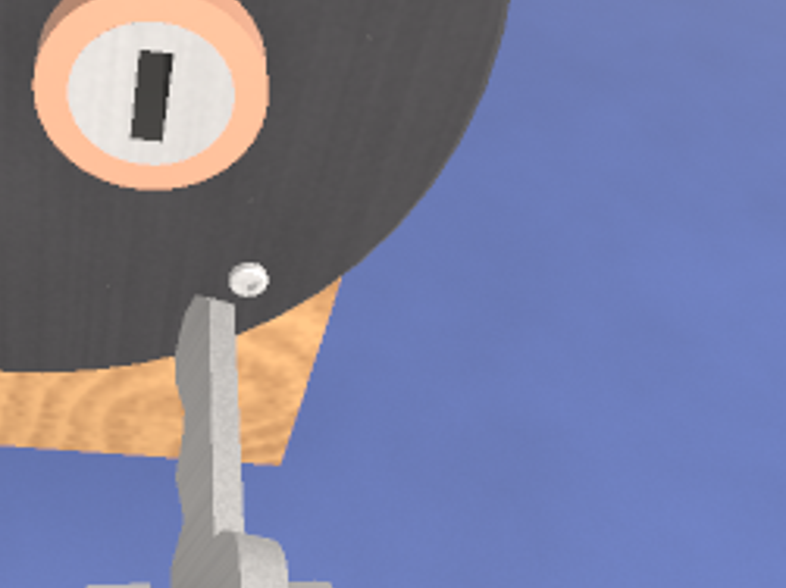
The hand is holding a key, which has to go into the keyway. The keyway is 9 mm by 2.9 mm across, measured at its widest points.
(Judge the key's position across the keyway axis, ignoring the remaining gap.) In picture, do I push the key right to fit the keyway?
No

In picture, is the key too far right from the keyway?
Yes

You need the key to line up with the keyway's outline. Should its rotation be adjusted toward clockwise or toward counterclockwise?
It should be adjusted toward counterclockwise.

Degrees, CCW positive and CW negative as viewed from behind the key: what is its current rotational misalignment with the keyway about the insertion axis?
-15°

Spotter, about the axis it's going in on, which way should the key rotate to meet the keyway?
Counterclockwise

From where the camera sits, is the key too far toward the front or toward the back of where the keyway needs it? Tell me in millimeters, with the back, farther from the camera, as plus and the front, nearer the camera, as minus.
+12.1 mm

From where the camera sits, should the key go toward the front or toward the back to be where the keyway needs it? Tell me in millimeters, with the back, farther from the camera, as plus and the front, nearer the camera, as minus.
-12.1 mm
